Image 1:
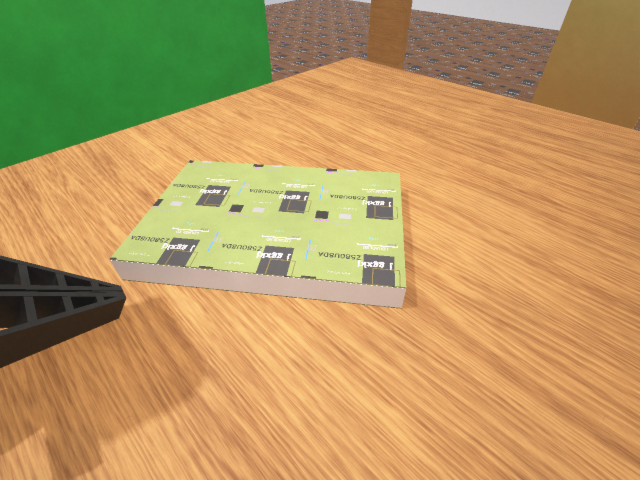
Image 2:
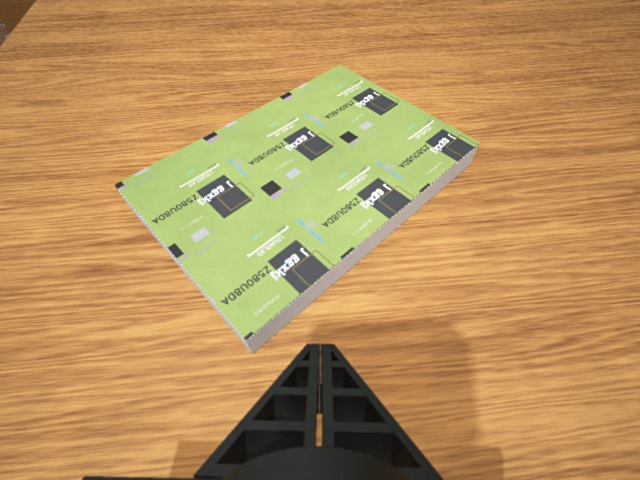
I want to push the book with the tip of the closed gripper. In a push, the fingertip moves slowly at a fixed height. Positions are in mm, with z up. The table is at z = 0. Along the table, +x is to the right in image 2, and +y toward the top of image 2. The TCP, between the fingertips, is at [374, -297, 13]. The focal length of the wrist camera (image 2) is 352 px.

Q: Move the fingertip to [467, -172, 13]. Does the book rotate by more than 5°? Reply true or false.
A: false
